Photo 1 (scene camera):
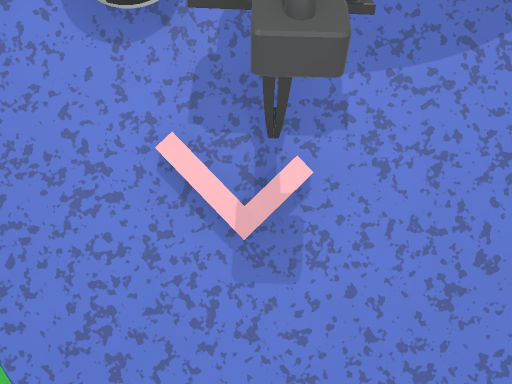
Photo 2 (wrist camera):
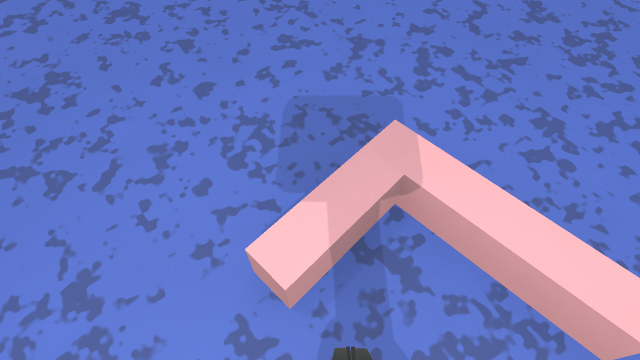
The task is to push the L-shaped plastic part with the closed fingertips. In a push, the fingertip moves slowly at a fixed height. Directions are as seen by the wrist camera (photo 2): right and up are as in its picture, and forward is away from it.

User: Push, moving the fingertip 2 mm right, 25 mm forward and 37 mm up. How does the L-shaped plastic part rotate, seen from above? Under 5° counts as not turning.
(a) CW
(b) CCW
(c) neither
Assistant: a
